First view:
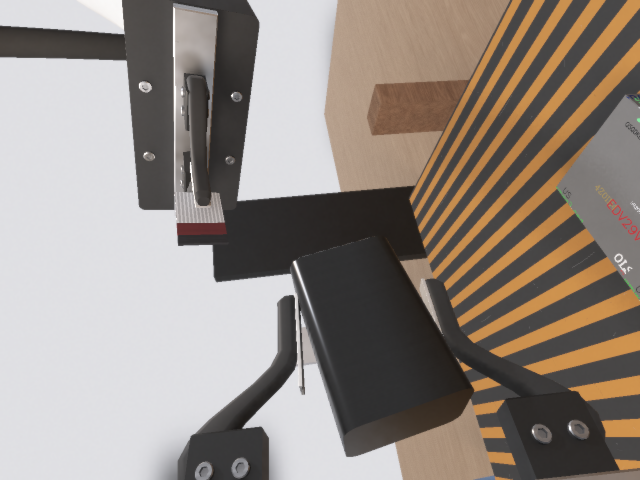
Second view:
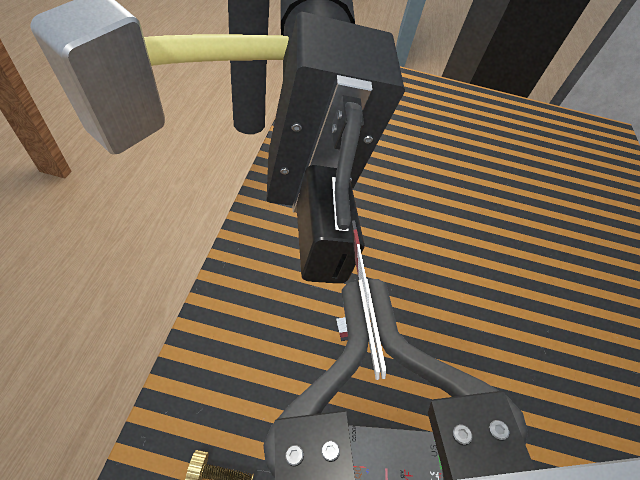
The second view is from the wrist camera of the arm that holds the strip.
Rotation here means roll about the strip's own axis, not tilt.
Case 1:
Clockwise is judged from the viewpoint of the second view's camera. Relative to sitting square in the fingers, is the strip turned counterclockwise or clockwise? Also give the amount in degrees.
0°
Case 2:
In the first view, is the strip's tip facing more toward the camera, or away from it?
toward
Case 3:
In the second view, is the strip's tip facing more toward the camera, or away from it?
away
